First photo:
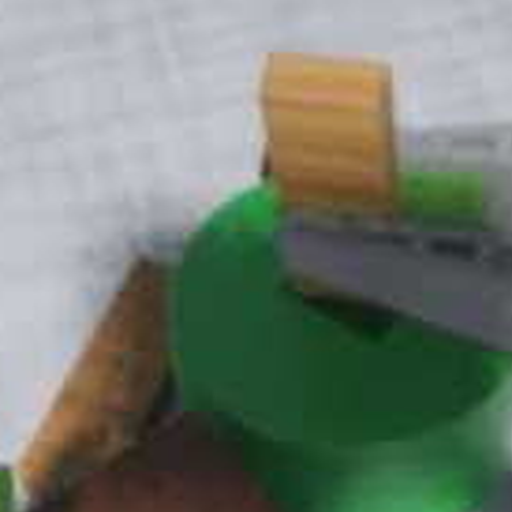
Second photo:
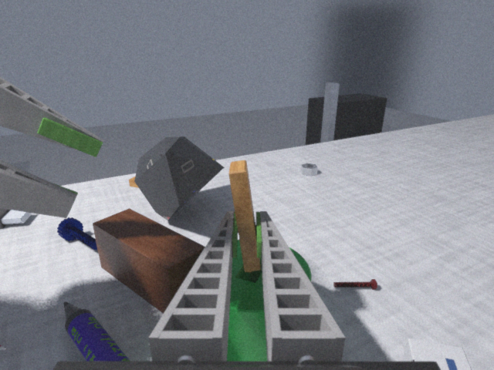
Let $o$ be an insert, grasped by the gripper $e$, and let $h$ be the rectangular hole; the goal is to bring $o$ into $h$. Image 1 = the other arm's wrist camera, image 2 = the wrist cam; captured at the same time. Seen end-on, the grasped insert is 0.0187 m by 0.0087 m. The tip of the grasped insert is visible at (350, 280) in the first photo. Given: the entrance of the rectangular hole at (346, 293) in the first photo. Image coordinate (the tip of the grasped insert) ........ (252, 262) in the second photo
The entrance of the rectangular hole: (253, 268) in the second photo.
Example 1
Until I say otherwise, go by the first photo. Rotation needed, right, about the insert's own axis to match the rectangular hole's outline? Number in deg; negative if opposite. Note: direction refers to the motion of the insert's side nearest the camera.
-22
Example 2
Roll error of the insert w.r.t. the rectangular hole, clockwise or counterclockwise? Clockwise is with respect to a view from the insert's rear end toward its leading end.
Counterclockwise
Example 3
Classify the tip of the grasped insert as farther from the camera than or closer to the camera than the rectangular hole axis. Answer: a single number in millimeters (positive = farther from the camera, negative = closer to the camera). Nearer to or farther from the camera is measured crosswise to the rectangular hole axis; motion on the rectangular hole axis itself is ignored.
-0.5
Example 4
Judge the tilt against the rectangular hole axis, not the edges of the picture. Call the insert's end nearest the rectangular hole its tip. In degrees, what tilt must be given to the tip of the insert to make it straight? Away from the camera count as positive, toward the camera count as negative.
-7°
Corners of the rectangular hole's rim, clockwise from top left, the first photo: (315, 250), (411, 298), (378, 339), (282, 289)
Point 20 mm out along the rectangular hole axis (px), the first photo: (346, 222)
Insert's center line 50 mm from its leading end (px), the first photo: (328, 111)
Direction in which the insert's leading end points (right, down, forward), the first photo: [0.11, 0.49, 0.87]
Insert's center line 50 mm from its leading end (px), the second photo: (240, 181)
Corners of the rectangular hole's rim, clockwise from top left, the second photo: (250, 256), (267, 260), (255, 281), (237, 276)
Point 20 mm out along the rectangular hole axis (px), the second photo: (253, 238)
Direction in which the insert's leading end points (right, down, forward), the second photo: [0.14, 0.93, 0.35]
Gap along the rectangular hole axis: 4.7 mm
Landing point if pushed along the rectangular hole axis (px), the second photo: (252, 269)
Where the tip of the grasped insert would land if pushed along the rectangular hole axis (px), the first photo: (350, 296)
